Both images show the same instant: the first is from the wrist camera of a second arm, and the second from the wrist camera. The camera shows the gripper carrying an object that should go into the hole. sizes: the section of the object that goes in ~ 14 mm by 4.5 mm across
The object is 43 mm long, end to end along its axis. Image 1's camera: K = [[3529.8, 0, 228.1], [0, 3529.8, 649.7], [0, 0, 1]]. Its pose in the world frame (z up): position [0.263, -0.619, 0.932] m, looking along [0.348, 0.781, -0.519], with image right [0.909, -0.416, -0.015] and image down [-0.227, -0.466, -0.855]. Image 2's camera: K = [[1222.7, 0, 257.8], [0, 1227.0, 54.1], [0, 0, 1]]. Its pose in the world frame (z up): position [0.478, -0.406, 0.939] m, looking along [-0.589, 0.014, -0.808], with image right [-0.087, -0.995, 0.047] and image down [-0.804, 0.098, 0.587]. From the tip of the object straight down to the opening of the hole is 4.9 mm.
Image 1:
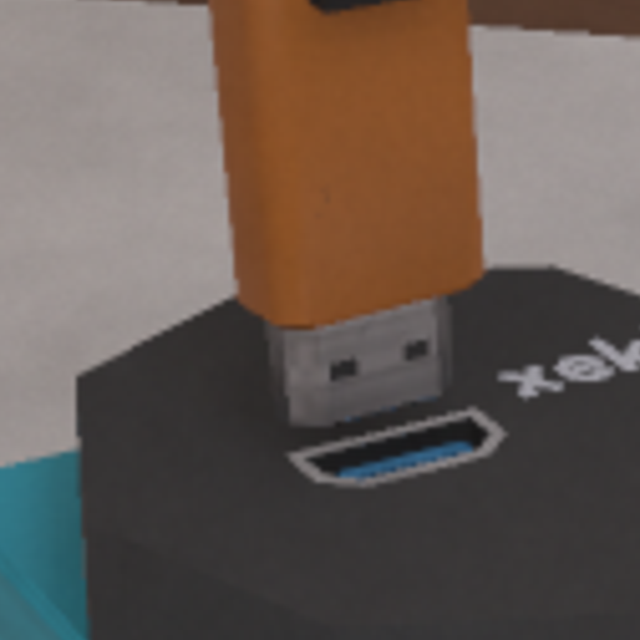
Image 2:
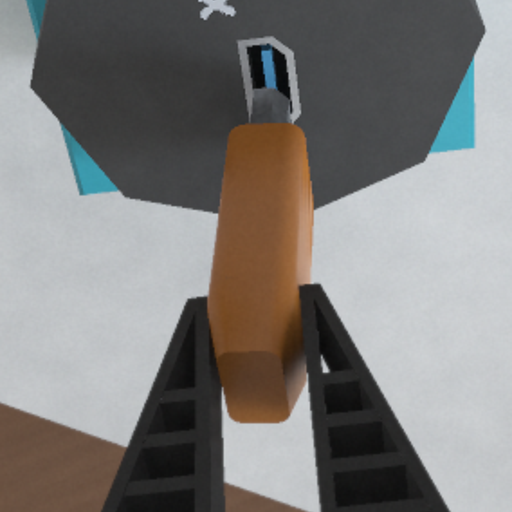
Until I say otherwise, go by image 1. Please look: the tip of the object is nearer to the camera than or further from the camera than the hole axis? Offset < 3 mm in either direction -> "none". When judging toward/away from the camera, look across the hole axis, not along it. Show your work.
Image 1: tip at (370,403), hole at (404,451)
Image 2: tip at (276,125), hole at (271,86)
Let g be the gap along the axis, d the offset away from image 1's camera, and s the offset to the right in image 1
s ≈ -2.7 mm
In image 1 it looks 3.6 mm out along the axis: 0.88 g + 0.47 d = 3.6
In image 2 it looks 0.2 mm across the axis (right is positive): -0.89 d + 0.45 s = 0.2
Solving: g = 4.9 mm, d = -1.6 mm
Answer: none
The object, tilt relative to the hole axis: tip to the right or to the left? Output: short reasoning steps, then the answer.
Tip at (370,403)
20 mm back along its center line: (350,151)
If it were straight, that would be at (371,159)
The difference has a component of 21.8 px to the left
At about 13.65 px/mm, that's 21.8 / 13.65 = 1.6 mm
Its back end leans asin(1.6 / 20) = 5° that way, so its tip points to the right
Answer: right
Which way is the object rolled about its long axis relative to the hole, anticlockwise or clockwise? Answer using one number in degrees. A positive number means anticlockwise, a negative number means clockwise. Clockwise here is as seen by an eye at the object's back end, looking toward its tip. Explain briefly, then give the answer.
Across its tip, its midline runs from (288,425) to (450,381)
Matched to the hole, that would run from (288,425) to (450,381)
So it's rolled about 0°
Answer: 0
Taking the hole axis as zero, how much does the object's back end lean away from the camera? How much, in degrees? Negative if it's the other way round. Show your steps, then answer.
If it were straight, the object would be seen about 63° from end-on
It's seen about 68° from end-on
Its back end leans 68 - 63 = 5° further from the camera, so its tip points nearer to the camera
Answer: 5
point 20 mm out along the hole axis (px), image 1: (407,212)
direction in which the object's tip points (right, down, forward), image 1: [0.09, 0.90, 0.43]
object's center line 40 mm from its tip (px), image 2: (256,364)
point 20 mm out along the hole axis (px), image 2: (279,183)
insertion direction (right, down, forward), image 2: [-0.05, -0.59, 0.81]
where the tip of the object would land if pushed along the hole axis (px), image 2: (274,103)
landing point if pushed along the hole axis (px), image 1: (369,460)
